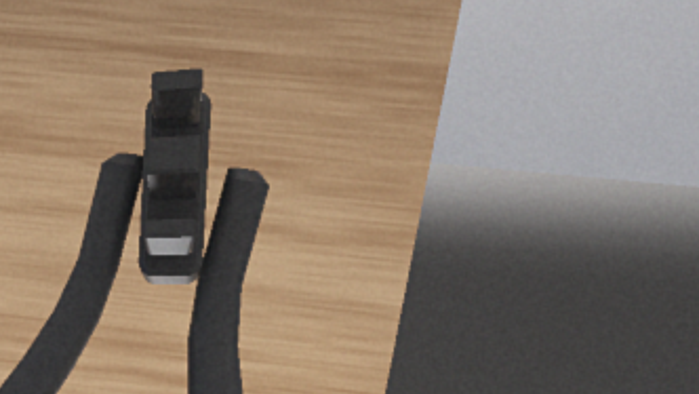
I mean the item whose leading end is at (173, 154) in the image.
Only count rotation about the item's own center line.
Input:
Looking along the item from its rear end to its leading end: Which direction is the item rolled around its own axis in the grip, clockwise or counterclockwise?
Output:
Clockwise
